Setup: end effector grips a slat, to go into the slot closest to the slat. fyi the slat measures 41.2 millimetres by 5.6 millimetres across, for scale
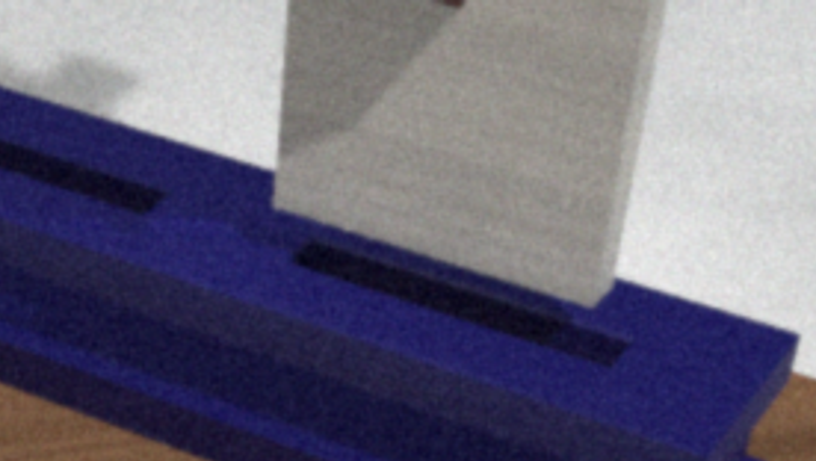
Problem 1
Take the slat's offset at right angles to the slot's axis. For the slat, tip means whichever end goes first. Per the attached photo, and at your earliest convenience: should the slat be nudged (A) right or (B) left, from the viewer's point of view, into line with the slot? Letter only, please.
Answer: A
